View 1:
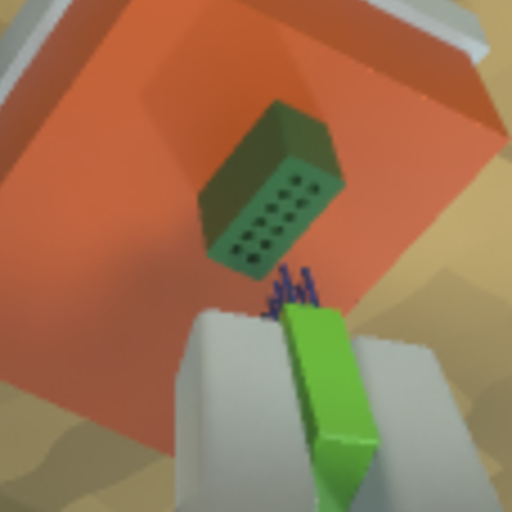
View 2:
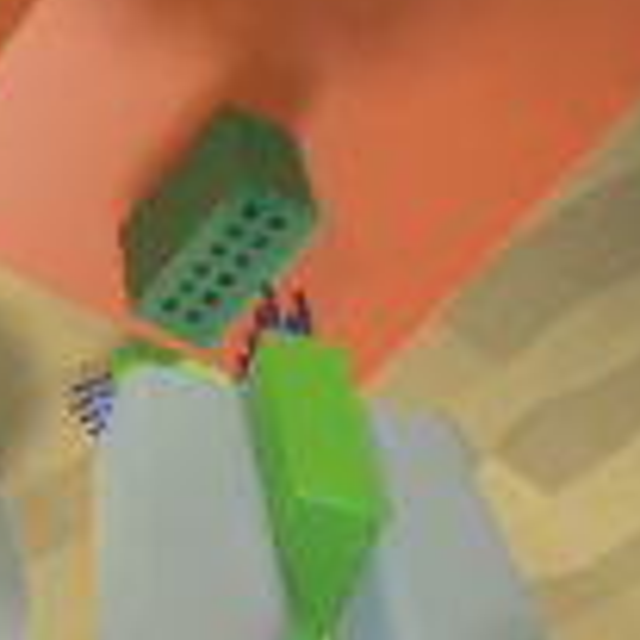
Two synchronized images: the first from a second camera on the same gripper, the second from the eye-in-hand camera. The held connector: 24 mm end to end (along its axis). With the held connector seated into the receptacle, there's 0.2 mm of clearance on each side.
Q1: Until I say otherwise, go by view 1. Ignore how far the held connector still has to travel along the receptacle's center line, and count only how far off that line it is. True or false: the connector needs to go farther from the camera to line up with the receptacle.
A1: False
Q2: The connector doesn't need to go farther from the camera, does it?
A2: No, it doesn't.
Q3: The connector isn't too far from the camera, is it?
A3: Yes, it is.
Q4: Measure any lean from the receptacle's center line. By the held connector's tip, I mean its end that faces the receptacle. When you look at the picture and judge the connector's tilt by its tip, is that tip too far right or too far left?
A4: The tip is too far left.
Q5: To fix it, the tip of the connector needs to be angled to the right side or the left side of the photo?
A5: It needs to be angled to the right side.
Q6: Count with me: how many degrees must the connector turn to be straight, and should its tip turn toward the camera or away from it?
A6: 3 degrees, away from the camera.
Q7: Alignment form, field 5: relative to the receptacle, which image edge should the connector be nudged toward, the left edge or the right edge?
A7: Right edge
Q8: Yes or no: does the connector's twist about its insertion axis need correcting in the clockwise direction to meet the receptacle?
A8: Yes
